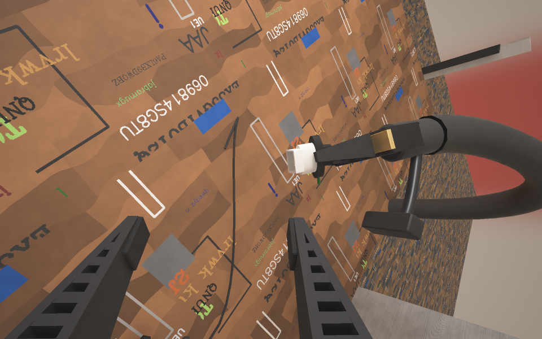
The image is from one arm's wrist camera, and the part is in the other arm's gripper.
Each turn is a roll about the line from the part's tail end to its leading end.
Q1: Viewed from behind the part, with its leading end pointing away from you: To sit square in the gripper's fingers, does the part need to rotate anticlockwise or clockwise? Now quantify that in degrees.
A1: Clockwise, 13°
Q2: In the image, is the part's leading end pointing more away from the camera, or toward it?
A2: Toward
